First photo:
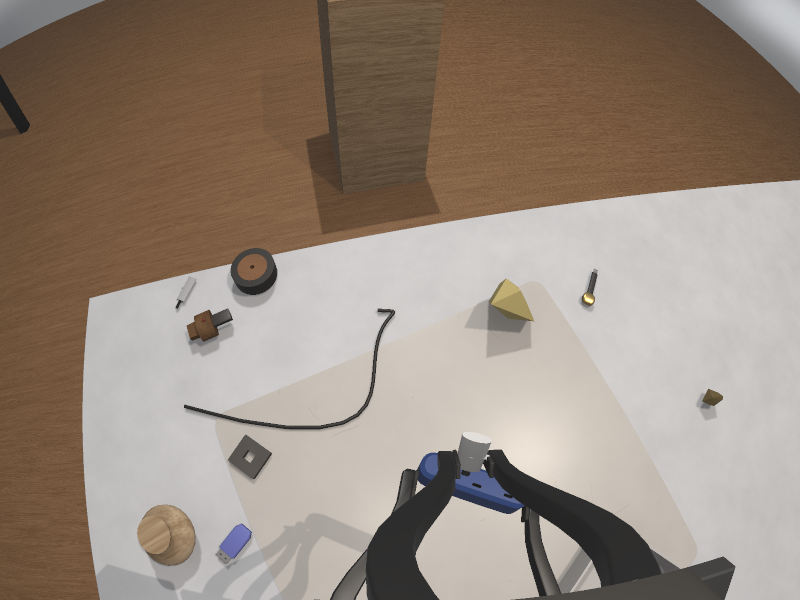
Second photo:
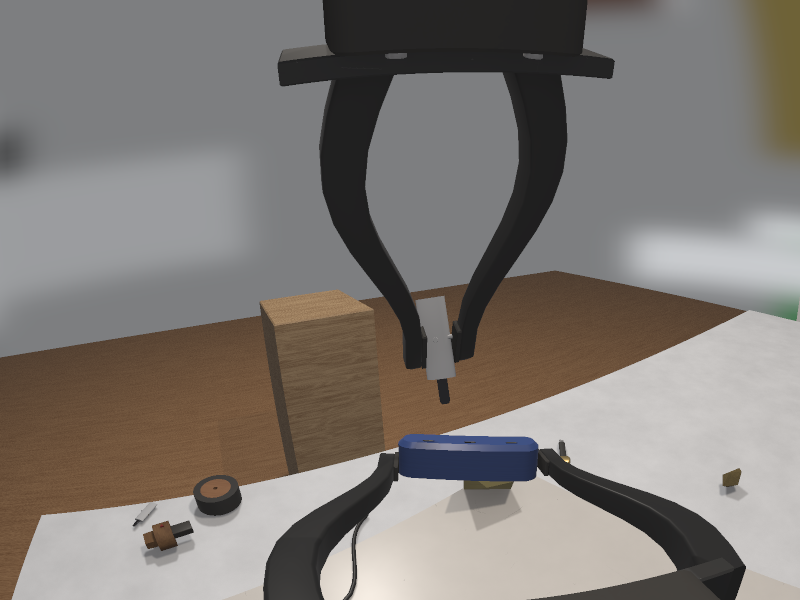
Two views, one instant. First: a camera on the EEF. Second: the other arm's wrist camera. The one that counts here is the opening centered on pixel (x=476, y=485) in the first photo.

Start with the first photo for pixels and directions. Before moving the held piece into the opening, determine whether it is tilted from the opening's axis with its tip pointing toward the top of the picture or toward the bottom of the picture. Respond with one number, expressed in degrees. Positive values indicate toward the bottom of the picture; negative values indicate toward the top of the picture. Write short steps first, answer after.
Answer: Tip at (464, 475)
30 mm back along its center line: (472, 451)
If it were straight, that would be at (482, 454)
The difference has a component of 3.4 px toward the top of the picture
At about 2.25 px/mm, that's 3.4 / 2.25 = 1.5 mm
Its tail end leans asin(1.5 / 30) = 3° that way, so its tip points toward the bottom of the picture
Final answer: 3
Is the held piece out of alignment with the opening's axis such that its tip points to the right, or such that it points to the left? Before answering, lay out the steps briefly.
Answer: Tip at (464, 475)
30 mm back along its center line: (472, 451)
If it were straight, that would be at (482, 454)
The difference has a component of 9.6 px to the left
At about 2.32 px/mm, that's 9.6 / 2.32 = 4.1 mm
Its tail end leans asin(4.1 / 30) = 8° that way, so its tip points to the right
Final answer: right
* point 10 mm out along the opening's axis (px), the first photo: (482, 480)
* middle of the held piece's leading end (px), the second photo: (445, 403)
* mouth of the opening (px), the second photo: (469, 442)
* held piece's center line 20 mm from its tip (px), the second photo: (438, 356)
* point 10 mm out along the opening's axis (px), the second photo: (470, 420)
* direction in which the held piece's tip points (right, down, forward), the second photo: [0.15, 0.99, 0.00]
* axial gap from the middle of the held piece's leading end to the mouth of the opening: 17.8 mm
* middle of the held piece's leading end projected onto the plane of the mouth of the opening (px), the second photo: (444, 444)
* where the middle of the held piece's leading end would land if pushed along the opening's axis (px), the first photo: (456, 485)
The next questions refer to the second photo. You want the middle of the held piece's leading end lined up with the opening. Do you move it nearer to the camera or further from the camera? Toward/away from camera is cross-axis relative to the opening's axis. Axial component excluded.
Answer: further
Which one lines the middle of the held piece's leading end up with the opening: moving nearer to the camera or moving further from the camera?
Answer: further
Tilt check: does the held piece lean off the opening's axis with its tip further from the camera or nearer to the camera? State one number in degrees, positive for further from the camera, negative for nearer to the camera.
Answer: -1
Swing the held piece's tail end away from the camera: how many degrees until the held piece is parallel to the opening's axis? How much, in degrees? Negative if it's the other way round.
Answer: -1
